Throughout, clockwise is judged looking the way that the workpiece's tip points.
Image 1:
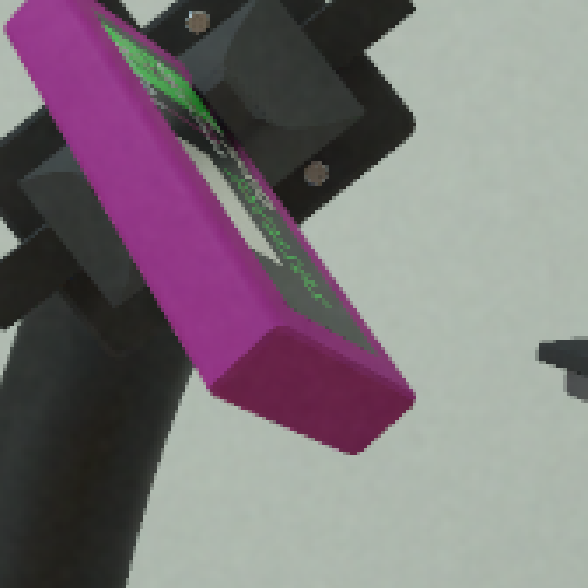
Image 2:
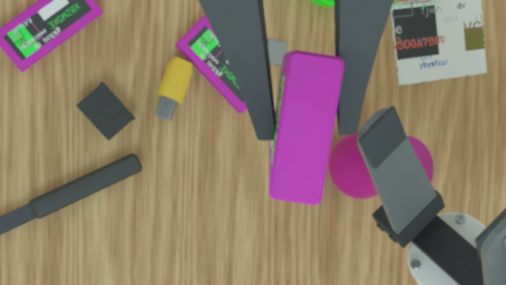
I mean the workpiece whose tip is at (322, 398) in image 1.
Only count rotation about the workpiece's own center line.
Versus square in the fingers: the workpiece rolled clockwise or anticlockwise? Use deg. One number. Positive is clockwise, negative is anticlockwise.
13
